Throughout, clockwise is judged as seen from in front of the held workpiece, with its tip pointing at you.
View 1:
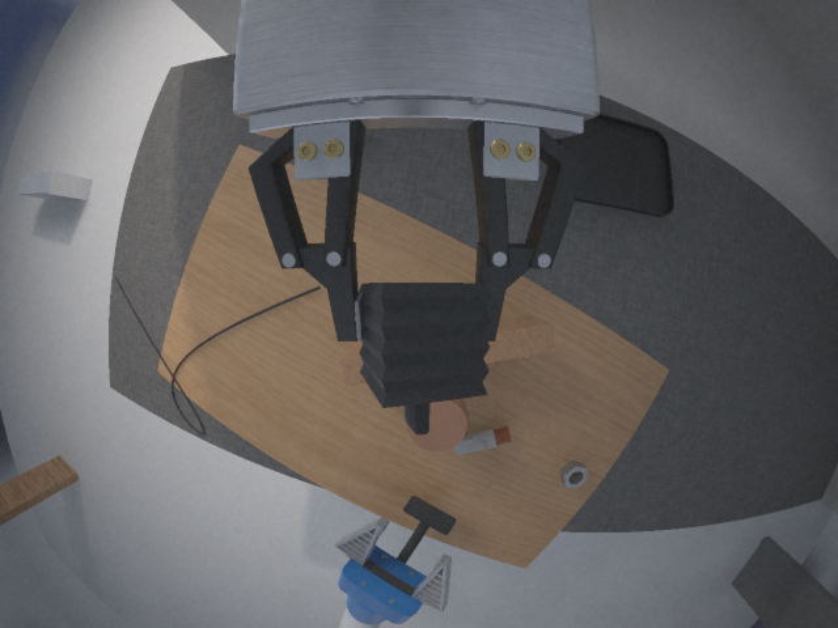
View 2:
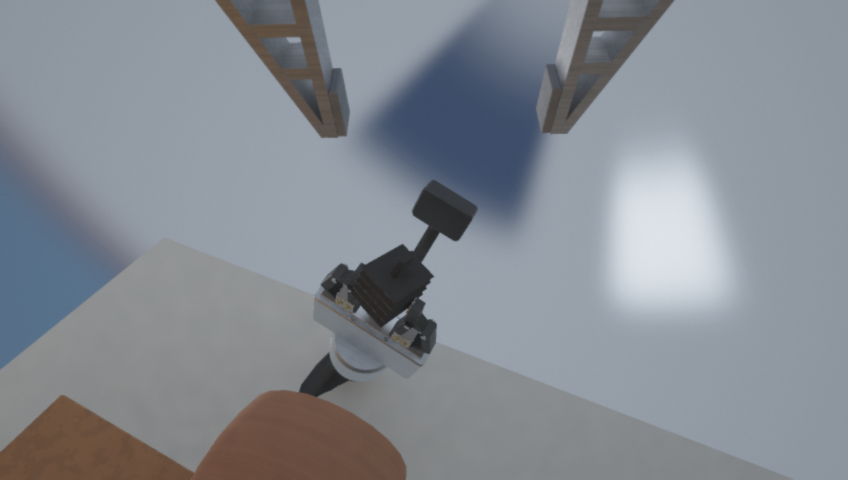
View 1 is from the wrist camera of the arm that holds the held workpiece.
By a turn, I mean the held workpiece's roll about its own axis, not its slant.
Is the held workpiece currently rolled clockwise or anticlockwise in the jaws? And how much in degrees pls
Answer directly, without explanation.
18° clockwise
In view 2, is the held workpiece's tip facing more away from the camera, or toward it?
toward
